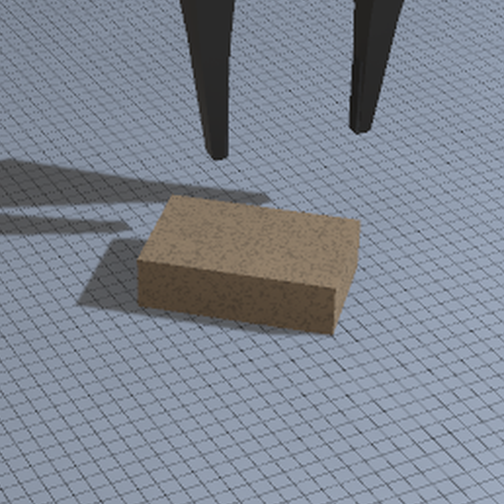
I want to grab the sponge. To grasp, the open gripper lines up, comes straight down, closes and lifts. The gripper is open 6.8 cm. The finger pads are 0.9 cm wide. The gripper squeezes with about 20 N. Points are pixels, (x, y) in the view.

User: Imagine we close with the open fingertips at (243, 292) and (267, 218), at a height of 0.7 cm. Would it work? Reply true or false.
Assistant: false
